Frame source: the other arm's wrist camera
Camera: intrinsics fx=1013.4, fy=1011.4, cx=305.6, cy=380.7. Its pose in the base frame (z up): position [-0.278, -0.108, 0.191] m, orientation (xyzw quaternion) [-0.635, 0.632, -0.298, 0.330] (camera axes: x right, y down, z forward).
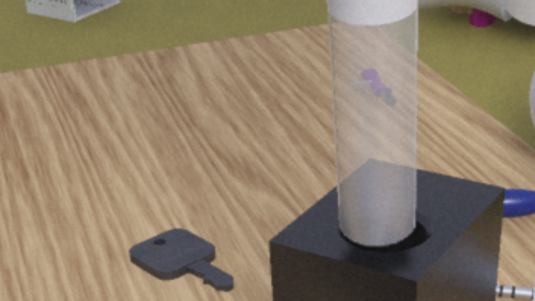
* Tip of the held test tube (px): (377, 225)
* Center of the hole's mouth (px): (385, 228)
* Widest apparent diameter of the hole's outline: 83 px
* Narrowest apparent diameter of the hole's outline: 40 px
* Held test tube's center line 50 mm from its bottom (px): (372, 12)
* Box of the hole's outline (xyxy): [344, 209, 427, 249]
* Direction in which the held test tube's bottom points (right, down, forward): [0.07, 0.71, 0.70]
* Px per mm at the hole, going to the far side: 2.1
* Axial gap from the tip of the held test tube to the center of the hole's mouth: 3.8 mm
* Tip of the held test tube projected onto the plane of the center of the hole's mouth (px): (377, 240)
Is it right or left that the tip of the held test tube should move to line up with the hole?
Right
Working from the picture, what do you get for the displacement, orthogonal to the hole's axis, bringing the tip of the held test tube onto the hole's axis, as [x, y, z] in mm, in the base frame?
[5.7, -2.1, 0.0]
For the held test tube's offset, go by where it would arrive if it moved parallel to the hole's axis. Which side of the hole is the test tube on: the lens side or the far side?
the lens side
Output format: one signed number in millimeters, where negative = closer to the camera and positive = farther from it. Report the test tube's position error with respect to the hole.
-5.7
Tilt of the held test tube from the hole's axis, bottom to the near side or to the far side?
Far side
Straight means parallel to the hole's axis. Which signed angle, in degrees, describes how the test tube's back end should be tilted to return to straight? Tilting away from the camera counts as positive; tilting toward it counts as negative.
+7°
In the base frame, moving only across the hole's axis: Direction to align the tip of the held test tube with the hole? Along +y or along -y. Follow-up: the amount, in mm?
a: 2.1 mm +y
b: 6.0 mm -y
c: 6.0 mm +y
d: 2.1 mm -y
d
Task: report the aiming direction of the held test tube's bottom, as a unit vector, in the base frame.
[0.13, -0.03, -0.99]
